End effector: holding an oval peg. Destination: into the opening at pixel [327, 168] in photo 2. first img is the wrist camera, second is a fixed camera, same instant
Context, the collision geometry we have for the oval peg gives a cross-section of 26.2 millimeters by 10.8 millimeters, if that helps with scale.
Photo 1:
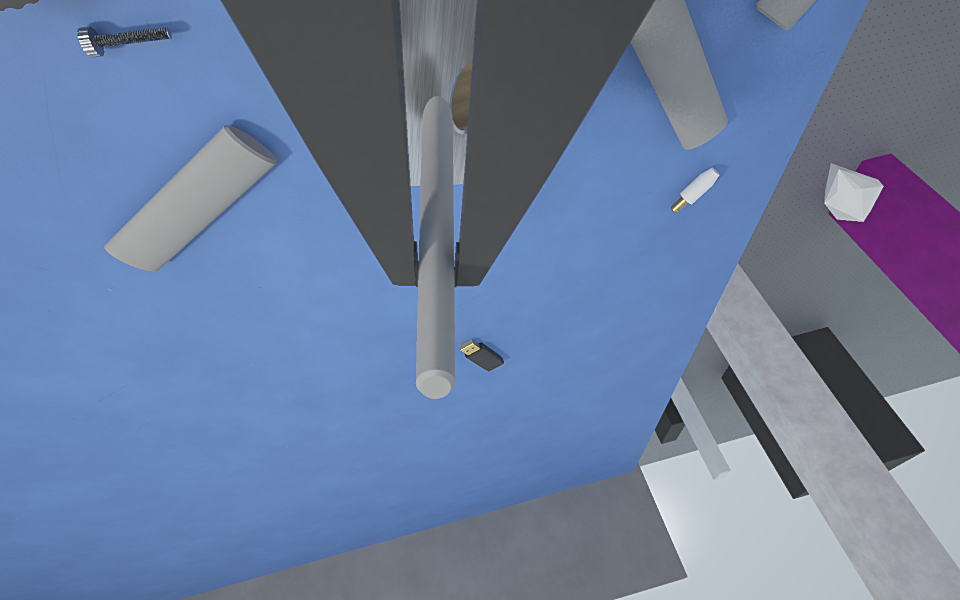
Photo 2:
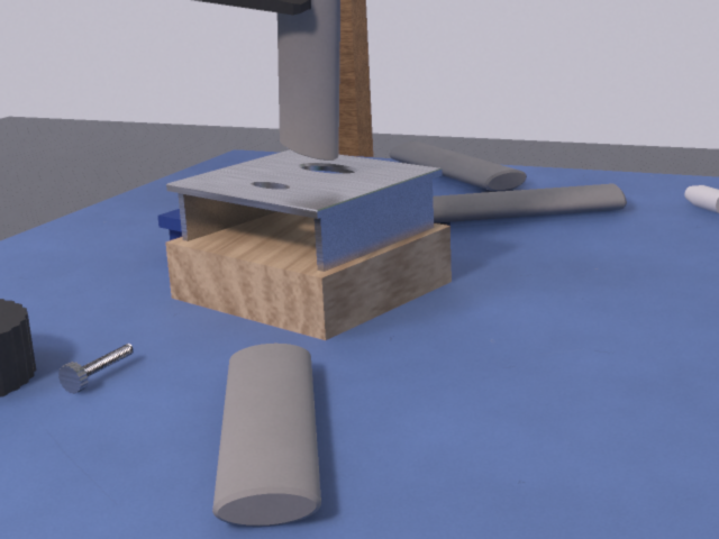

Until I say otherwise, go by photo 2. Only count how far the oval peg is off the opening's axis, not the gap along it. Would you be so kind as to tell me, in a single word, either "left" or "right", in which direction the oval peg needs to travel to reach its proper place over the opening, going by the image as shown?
right
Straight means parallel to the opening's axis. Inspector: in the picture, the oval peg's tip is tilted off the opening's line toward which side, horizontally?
Left
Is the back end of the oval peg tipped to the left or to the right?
right
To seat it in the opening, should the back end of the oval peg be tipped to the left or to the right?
left
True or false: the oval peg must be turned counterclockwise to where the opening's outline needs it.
False
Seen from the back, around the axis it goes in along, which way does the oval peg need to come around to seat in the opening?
Clockwise
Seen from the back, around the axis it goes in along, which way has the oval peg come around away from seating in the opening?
Counterclockwise
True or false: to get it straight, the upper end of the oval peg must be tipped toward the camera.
False
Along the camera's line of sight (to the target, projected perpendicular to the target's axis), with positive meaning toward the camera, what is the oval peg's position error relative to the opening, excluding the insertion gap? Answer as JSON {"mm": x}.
{"mm": 11}
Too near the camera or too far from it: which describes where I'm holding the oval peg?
Too near the camera.
